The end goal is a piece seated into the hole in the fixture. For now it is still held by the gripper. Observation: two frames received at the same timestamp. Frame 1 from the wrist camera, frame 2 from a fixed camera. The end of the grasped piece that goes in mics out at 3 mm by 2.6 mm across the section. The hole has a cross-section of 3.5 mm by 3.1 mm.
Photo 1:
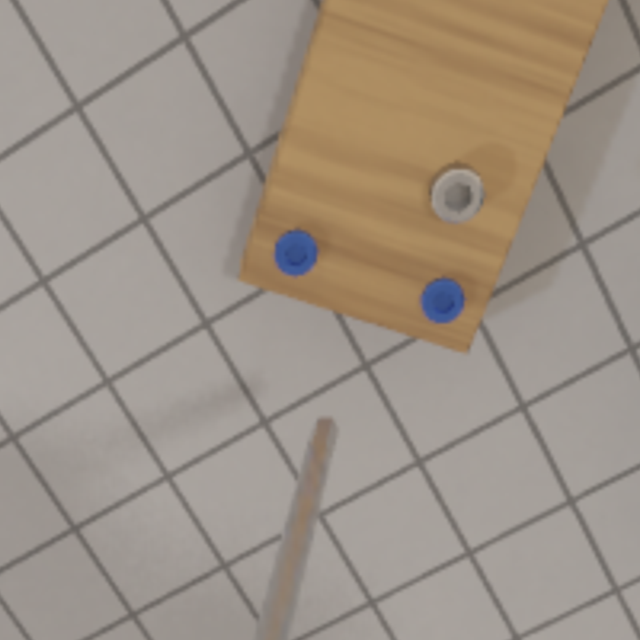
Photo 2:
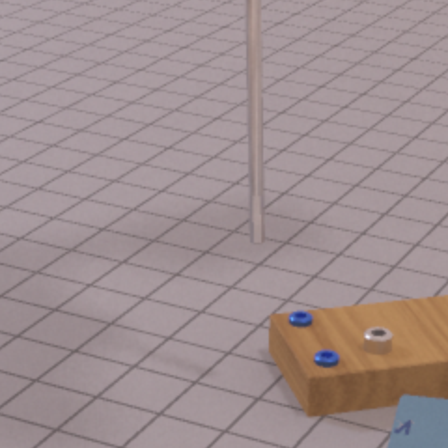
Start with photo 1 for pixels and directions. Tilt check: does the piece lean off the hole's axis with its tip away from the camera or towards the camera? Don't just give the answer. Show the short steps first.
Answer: Tip at [325, 428]
50 mm back along its center line: [279, 606]
If it were straight, that would be at [334, 626]
The difference has a component of 29.0 px towards the camera
At about 10.32 px/mm, that's 29.0 / 10.32 = 2.8 mm
Its back end leans asin(2.8 / 50) = 3° that way, so its tip points away from the camera
So: away
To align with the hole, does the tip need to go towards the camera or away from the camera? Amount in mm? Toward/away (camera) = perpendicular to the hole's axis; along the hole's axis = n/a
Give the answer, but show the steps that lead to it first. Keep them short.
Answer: Photo 1: tip at [325, 428], hole at [458, 197]
Photo 2: tip at [257, 242], hole at [378, 332]
Let g be the gap along the axis, d the offset away from photo 1's camera, and s the offset to the right in photo 1
s ≈ -19.0 mm
In photo 1 it looks 17.3 mm out along the axis: 0.24 g + 0.95 d + 0.18 s = 17.3
In photo 2 it looks 16.7 mm out along the axis: 0.89 g - 0.35 d - 0.29 s = 16.7
Solving: g = 19.2 mm, d = 17.0 mm
So: towards, 17.0 mm
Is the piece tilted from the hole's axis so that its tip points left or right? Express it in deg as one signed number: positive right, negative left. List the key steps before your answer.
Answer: Tip at [325, 428]
50 mm back along its center line: [279, 606]
If it were straight, that would be at [334, 626]
The difference has a component of 49.5 px left
At about 11.39 px/mm, that's 49.5 / 11.39 = 4.3 mm
Its back end leans asin(4.3 / 50) = 5° that way, so its tip points right
So: +5
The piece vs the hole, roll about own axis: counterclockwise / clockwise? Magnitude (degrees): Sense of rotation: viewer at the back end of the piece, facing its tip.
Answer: Unclear from this view: probably between 2° counterclockwise and 30° counterclockwise. A closer look or another angle would help.
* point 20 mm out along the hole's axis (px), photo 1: [473, 241]
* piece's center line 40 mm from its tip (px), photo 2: [253, 38]
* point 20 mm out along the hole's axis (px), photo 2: [383, 244]
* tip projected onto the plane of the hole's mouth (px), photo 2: [256, 328]
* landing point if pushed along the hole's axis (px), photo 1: [322, 373]
